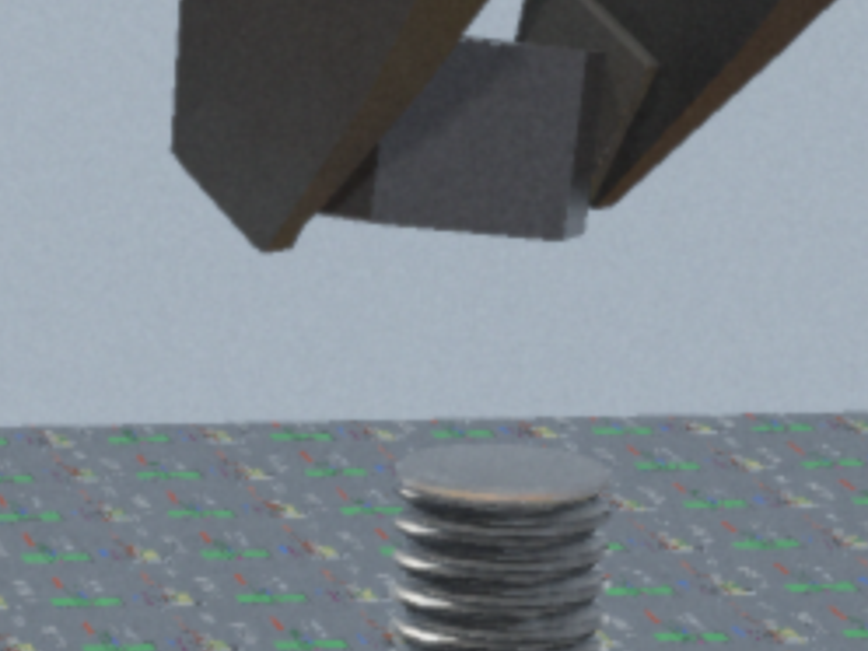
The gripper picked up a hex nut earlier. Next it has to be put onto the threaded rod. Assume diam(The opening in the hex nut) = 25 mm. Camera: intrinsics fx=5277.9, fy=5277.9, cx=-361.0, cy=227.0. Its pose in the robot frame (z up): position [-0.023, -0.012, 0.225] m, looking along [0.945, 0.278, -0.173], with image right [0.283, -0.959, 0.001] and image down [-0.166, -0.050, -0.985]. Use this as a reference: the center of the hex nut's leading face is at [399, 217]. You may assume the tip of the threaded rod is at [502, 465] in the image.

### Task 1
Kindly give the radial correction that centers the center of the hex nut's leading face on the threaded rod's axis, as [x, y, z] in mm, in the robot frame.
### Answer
[-11.3, -13.5, 0.0]
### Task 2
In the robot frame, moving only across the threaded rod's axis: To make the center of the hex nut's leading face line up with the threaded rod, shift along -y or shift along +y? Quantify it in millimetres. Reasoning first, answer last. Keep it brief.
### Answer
Move right ≈ 11.9 mm, along [0.13, -0.99, 0.00]
Move to the far side ≈ -12.9 mm, along [0.99, 0.13, 0.00]
y: 11.9 × -0.99 + -12.9 × 0.13 = -13.5 mm
So: -y, 13.5 mm
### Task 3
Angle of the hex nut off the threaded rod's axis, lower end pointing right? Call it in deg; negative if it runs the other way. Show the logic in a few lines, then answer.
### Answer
Lower end at [399, 217]
10 mm back along its center line: [409, 126]
If it were straight, that would be at [401, 127]
The difference has a component of 8.4 px right
At about 9.21 px/mm, that's 8.4 / 9.21 = 0.9 mm
Its rear end leans asin(0.9 / 10) = 5° that way, so its lower end points left
So: -5
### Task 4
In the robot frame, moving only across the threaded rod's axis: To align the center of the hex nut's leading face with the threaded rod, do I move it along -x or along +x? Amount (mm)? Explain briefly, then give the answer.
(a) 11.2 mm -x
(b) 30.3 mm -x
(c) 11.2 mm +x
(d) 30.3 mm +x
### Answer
Move right ≈ 11.9 mm, along [0.13, -0.99, 0.00]
Move to the far side ≈ -12.9 mm, along [0.99, 0.13, 0.00]
x: 11.9 × 0.13 + -12.9 × 0.99 = -11.2 mm
So: a
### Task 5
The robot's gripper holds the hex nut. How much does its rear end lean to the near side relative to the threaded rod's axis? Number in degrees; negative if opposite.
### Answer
-7
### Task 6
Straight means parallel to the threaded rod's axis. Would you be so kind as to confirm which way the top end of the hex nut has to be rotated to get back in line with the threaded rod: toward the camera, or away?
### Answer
Toward
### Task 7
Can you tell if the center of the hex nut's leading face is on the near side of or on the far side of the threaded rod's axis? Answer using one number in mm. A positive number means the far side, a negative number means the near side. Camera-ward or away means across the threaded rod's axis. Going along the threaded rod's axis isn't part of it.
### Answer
+12.9
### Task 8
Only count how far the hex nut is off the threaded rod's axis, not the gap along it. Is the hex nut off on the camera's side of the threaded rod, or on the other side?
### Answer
the other side
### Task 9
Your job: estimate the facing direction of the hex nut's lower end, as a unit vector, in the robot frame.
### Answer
[-0.13, 0.07, -0.99]
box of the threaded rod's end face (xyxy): [401, 444, 604, 487]
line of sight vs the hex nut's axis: 87°
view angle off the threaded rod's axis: 78°
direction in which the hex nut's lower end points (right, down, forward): [-0.11, 0.99, 0.07]
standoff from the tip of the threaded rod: 24.7 mm
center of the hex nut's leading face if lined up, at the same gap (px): [509, 240]
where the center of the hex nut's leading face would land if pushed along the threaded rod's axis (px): [393, 436]
